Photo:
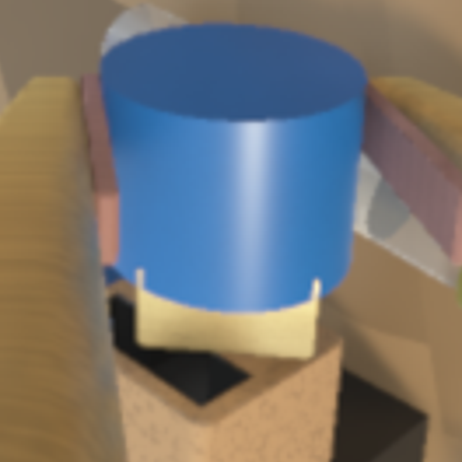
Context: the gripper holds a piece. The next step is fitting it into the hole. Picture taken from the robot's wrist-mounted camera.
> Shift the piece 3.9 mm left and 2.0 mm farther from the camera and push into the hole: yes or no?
No. Swing the piece's tail end 2° right and 9° farther from the camera, pivoting on its tip. Turn it 41° clockwise, as seen from its tail end. Then make that move, and guide it straight in.
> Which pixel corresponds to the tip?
[222, 298]
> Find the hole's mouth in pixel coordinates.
[192, 325]
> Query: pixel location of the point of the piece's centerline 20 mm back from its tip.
[226, 173]
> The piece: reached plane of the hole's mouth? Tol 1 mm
No
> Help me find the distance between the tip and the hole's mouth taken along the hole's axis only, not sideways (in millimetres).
6.1
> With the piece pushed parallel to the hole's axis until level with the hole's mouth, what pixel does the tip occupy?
[219, 337]
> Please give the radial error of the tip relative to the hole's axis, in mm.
4.4
